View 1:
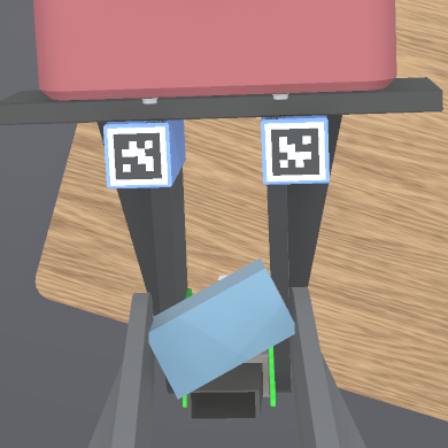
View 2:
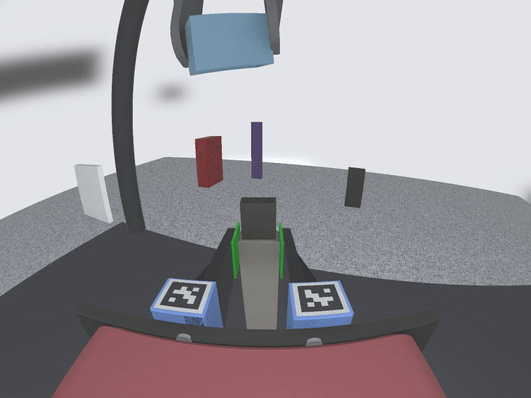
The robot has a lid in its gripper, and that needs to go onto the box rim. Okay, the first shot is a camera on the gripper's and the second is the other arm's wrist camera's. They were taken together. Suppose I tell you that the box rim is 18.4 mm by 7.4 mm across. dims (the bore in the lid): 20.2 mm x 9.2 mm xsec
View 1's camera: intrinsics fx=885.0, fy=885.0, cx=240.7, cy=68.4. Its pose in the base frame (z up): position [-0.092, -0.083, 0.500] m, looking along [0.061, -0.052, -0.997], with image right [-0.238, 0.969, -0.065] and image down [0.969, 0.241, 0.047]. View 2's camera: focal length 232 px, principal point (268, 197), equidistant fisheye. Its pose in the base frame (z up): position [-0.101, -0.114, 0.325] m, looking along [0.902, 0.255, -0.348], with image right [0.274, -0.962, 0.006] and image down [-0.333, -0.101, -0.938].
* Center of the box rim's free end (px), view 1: (223, 405)
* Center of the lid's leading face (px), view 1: (221, 316)
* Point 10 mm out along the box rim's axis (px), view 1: (219, 420)
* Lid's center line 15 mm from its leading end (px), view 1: (221, 332)
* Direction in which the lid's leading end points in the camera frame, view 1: [-0.03, 0.10, 0.99]
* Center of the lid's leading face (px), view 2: (230, 68)
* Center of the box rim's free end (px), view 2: (258, 200)
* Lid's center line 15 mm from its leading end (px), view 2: (225, 22)
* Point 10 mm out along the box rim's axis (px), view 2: (257, 182)
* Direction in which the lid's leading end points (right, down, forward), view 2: [0.09, 0.87, 0.48]
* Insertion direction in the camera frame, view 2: [0.00, 0.91, 0.41]
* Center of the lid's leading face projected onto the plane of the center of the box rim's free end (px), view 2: (238, 242)
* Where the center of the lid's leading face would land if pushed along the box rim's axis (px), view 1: (241, 254)
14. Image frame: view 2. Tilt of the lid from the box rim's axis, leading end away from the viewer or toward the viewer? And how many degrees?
Away, 4.0°
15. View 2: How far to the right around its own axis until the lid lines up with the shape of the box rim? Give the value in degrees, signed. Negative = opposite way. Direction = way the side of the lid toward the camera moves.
-26.5
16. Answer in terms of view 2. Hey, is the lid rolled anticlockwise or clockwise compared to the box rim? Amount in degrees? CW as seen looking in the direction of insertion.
Anticlockwise, 26.5°
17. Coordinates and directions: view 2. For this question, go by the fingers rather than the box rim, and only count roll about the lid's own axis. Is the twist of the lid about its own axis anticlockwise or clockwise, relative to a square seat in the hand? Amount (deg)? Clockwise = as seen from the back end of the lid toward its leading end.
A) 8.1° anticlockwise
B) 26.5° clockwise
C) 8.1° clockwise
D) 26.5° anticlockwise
D
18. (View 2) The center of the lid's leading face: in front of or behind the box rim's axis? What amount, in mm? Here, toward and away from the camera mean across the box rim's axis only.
In front, 37.1 mm
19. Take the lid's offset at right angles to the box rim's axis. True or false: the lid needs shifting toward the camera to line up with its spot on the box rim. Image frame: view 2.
False
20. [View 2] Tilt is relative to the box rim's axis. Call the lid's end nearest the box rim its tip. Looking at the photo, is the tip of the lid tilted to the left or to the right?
To the right.
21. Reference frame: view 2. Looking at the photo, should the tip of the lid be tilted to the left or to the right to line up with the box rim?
To the left.
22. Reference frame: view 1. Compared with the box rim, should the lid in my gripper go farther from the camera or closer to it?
It should go farther from the camera.
